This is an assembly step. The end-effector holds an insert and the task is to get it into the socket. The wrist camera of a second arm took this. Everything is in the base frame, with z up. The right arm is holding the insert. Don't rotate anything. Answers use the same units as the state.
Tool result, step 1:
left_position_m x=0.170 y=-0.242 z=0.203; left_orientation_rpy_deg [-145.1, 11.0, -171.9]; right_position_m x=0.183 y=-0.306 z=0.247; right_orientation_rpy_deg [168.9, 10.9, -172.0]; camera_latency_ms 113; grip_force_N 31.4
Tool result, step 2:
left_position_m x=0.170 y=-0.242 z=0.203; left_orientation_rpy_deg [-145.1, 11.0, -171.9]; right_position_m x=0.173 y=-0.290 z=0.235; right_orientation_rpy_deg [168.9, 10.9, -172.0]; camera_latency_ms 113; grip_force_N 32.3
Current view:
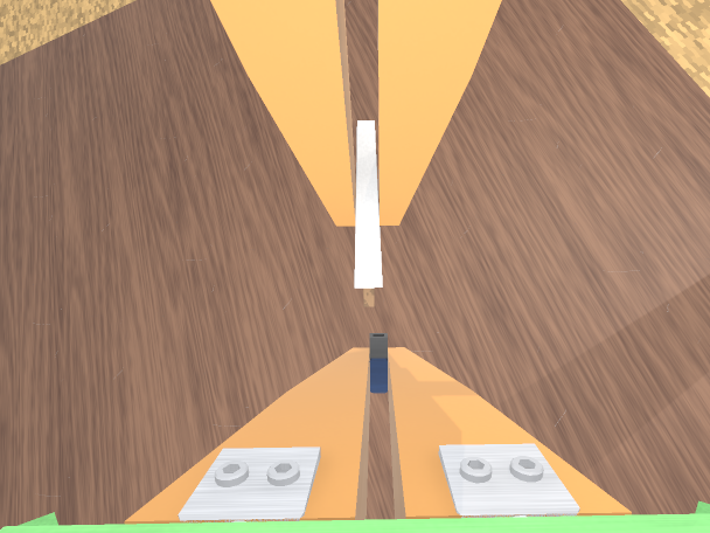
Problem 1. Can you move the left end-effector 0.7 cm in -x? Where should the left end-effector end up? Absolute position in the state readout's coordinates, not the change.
x=0.163 y=-0.242 z=0.203
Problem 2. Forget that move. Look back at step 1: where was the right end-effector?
x=0.183 y=-0.306 z=0.247
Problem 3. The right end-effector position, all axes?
x=0.173 y=-0.290 z=0.235
